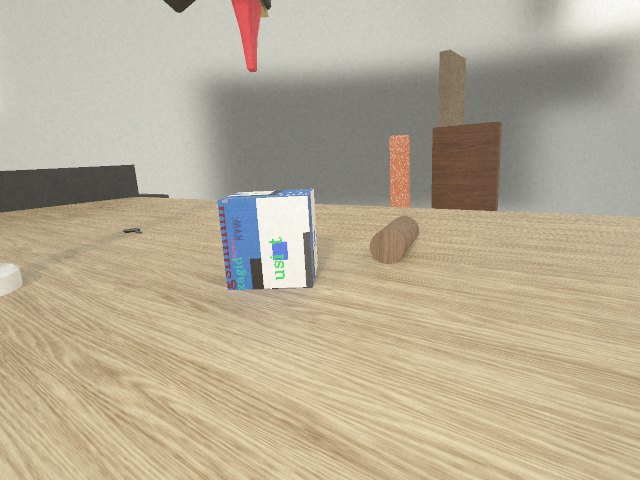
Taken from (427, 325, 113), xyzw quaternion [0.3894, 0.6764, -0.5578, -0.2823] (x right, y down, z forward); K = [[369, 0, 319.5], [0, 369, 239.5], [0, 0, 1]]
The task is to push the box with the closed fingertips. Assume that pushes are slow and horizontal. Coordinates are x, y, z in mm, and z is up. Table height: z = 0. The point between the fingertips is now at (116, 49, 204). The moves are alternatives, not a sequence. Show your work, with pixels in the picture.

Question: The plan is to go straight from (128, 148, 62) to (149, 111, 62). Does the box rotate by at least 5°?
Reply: Center of mass: (273, 236)
Path: (335, 211) to (290, 213)
The line of the push goes through the center of mass.
That leaves almost no lever to turn it.
Answer: No.

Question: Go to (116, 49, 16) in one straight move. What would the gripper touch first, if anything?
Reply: Path of the gripper's tip: (252, 70) to (267, 247)
Height above the table: 204 mm to 16 mm
After 175 mm, a finger hits the box at (261, 191).
Answer: The box

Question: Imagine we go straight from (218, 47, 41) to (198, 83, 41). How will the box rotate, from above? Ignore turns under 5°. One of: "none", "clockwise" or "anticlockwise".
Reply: Center of mass: (273, 236)
Path: (189, 246) to (235, 244)
Looking along the push, its line passes 29 mm right of the center of mass.
Pushing on the right turns it counterclockwise.
Answer: anticlockwise
